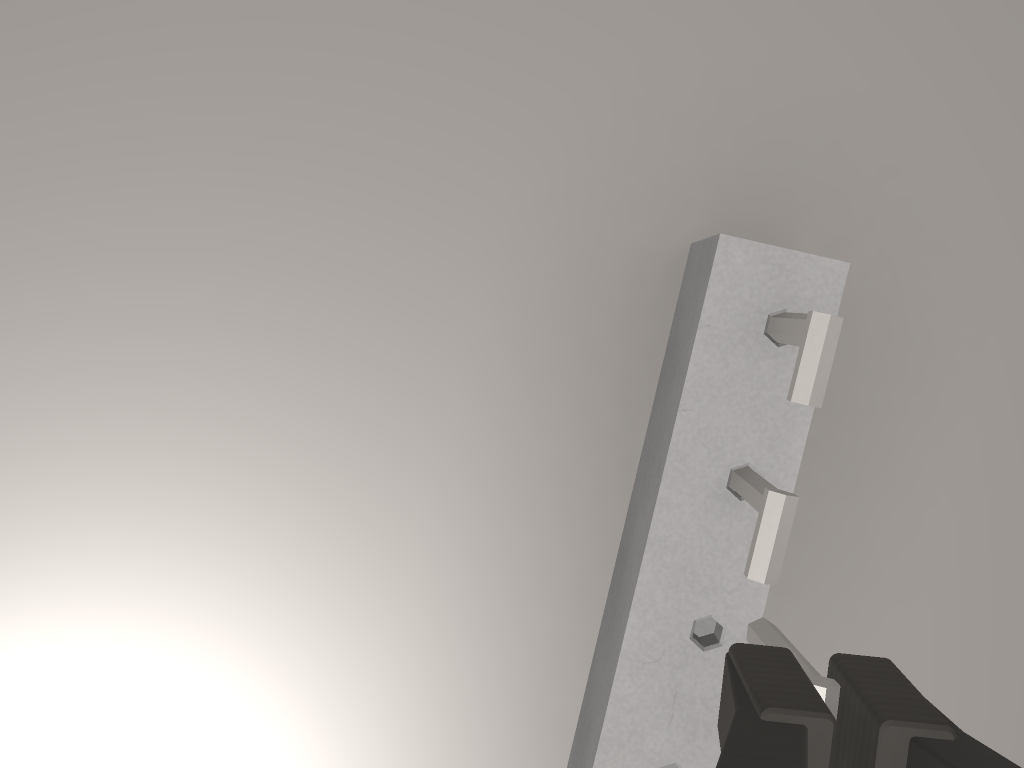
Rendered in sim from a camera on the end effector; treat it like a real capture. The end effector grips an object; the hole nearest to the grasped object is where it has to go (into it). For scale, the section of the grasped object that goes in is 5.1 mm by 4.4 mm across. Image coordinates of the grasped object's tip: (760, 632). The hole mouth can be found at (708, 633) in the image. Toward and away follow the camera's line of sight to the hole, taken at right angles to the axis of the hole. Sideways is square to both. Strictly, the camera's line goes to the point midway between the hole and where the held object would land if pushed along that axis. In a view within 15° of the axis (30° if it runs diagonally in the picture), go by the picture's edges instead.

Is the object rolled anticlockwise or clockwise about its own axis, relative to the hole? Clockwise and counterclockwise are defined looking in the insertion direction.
Anticlockwise
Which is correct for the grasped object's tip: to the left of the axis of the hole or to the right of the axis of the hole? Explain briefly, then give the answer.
Leading end at (760, 632), hole at (708, 633)
Gap along the axis ≈ 12.5 mm
Pushed straight in, it lands at (745, 610)
Its miss has a component of 43.3 px to the right
Scale that way ≈ 6.0 px/mm
Offset = 43.3 / 6.0 = 7.2 mm
Final answer: Right
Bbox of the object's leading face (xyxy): [745, 617, 775, 647]
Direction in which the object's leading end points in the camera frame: [-0.03, -0.07, 1.00]
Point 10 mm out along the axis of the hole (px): (718, 651)
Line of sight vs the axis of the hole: 19°
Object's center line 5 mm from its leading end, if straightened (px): (767, 642)
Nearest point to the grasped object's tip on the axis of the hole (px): (721, 656)
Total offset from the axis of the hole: 7.2 mm
